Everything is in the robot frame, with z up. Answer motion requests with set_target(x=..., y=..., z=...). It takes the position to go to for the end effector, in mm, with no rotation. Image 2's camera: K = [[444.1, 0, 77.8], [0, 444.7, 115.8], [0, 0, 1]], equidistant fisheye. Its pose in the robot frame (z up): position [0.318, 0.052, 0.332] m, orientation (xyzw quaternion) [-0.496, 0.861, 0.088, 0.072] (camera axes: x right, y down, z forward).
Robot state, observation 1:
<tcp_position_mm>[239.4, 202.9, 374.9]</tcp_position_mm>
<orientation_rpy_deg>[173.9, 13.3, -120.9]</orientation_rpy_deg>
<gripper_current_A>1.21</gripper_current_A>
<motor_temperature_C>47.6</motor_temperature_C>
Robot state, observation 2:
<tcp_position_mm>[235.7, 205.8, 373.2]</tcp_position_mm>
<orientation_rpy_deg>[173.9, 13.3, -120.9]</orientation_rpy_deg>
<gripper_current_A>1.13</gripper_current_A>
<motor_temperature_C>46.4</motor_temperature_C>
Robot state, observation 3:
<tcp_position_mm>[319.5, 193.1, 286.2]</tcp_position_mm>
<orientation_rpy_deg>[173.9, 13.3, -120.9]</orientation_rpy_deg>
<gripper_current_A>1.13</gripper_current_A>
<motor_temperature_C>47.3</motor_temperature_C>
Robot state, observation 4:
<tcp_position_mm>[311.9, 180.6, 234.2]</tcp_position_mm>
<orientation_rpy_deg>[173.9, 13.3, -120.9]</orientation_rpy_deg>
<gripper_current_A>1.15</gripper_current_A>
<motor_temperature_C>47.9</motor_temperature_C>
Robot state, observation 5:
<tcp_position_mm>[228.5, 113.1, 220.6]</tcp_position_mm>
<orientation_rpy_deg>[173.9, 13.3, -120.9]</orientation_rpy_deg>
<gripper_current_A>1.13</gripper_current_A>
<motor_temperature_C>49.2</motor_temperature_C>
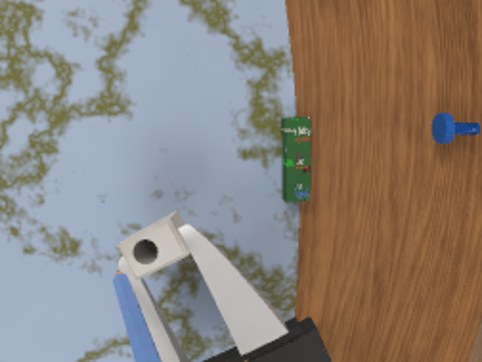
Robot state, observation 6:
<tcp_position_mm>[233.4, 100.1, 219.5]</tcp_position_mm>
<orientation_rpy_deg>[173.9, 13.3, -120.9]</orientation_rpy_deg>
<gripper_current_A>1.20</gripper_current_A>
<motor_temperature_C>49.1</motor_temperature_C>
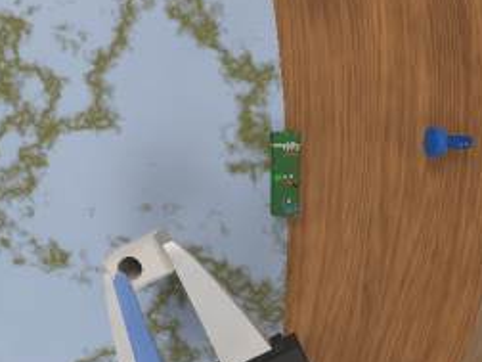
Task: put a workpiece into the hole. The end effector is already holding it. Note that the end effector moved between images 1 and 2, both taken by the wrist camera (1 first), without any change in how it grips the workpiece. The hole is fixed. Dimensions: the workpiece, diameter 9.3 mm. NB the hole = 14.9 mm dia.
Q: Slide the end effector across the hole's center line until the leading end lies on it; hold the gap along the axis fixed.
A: set_target(x=230.9, y=94.3, z=220.1)

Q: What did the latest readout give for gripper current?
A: 1.20 A

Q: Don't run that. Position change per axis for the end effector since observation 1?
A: [-6.0, -102.8, -155.4]

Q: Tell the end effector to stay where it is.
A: set_target(x=233.4, y=100.1, z=219.5)
